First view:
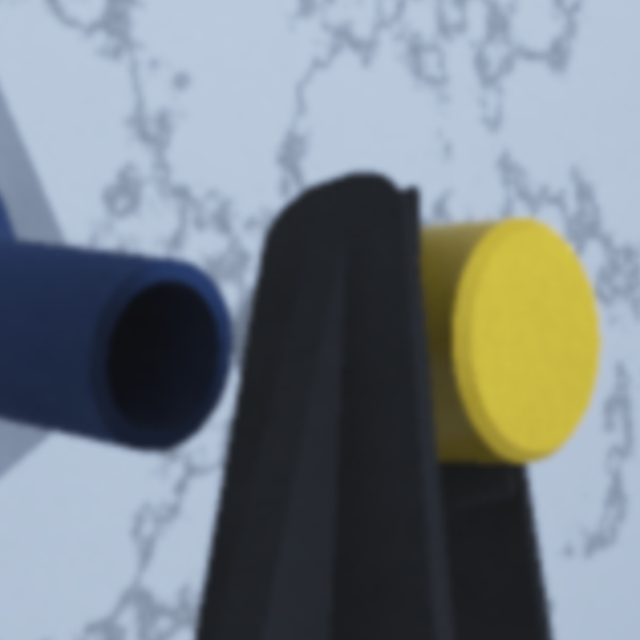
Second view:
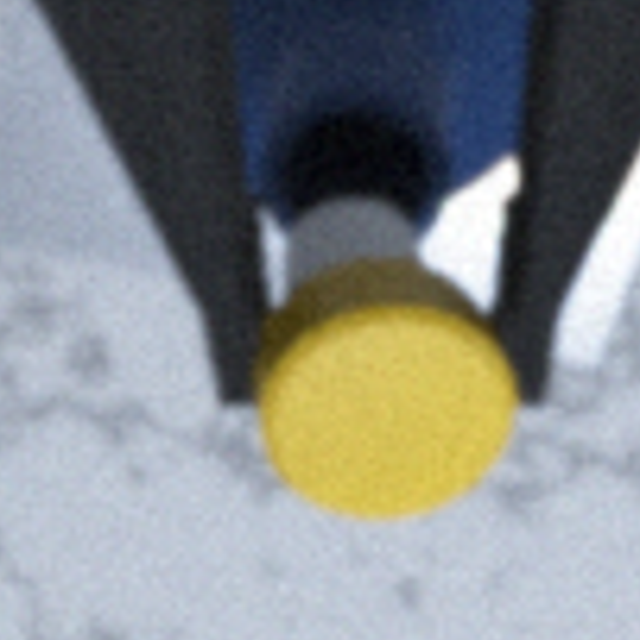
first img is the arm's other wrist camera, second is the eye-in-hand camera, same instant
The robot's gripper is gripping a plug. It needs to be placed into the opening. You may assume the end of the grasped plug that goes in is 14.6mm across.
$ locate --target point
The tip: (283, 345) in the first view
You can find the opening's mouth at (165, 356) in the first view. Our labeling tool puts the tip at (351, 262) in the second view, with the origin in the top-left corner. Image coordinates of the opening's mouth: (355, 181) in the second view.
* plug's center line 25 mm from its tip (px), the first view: (500, 340)
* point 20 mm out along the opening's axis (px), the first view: (320, 383)
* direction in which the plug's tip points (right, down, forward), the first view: [-0.77, 0.04, 0.64]
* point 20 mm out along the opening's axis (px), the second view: (353, 254)
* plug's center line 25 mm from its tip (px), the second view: (384, 398)
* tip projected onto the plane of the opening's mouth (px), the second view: (353, 215)
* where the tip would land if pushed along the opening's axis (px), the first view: (187, 329)

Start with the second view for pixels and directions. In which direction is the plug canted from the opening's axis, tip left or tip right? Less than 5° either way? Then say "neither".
left

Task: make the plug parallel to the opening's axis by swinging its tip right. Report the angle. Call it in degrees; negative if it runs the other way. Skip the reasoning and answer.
7

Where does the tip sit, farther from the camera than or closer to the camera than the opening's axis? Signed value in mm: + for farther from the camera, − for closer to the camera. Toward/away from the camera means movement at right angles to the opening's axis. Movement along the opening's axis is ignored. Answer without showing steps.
3.8

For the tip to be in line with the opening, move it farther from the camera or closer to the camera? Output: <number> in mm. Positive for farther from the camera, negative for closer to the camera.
-3.8

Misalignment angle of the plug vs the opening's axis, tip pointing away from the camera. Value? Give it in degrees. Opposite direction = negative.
-4

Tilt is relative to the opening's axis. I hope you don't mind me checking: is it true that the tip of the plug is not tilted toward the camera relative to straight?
No

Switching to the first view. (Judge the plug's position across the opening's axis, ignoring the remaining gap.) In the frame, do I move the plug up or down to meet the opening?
down
